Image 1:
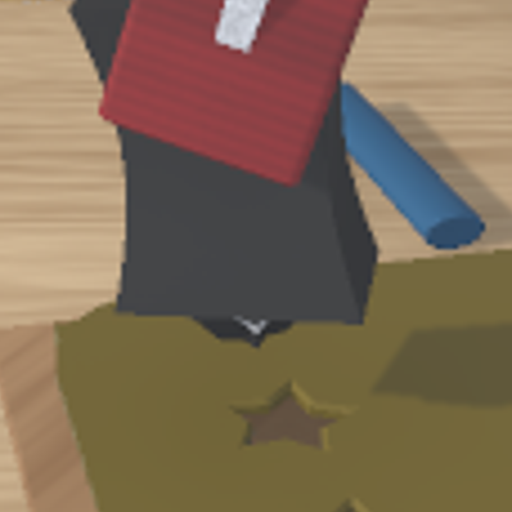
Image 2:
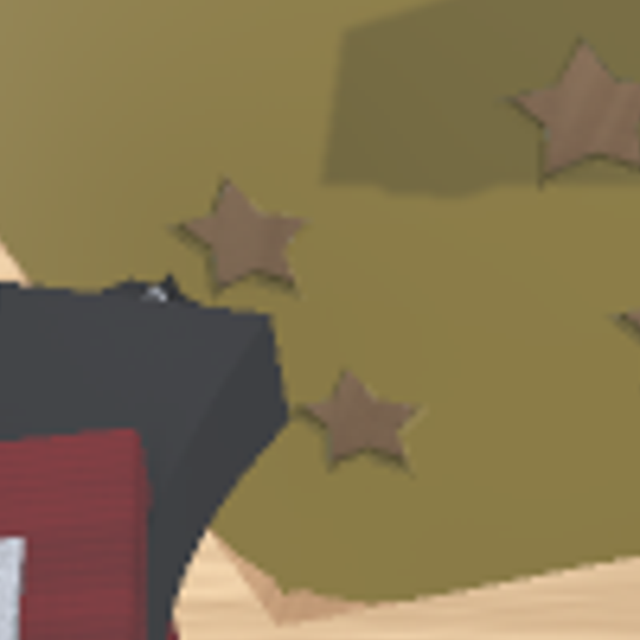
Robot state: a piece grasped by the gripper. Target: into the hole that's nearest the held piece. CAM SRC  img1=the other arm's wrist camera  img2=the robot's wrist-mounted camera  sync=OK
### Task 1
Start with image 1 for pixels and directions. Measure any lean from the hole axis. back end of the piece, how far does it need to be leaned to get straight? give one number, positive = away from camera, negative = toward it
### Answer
+7°
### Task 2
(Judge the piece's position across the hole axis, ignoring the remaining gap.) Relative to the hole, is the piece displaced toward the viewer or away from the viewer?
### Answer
Away from the viewer
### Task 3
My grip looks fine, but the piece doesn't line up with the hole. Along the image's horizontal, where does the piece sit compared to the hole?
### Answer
To the left of it.
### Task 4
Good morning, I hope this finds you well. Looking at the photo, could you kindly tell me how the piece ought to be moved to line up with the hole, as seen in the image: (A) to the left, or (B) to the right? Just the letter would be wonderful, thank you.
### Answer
B
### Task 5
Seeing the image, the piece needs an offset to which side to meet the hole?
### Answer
The right
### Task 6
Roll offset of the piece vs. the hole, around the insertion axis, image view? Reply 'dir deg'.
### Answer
cw 25
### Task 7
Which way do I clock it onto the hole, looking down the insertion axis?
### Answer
Counterclockwise
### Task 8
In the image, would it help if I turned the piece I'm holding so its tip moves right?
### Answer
No
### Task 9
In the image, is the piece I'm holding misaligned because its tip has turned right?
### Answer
Yes
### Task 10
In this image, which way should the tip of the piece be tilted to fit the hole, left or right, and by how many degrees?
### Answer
Left, 5 degrees
